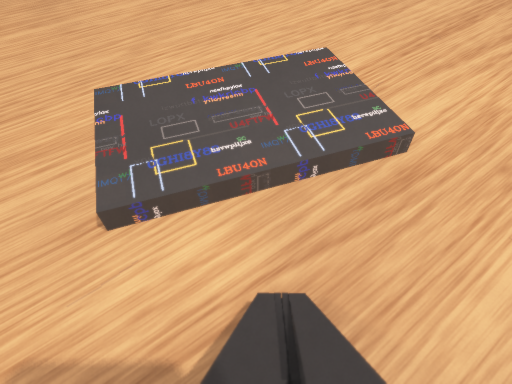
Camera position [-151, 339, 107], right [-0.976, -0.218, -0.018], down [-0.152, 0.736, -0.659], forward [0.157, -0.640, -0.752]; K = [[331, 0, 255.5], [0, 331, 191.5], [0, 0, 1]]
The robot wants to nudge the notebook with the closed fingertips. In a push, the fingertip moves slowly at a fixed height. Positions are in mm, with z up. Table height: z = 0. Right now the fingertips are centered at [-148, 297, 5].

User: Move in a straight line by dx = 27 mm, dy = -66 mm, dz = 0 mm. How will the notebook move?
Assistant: It slides along with almost no turn.

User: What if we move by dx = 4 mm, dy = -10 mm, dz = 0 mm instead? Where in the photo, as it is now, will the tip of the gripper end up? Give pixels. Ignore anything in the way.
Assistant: [273, 274]
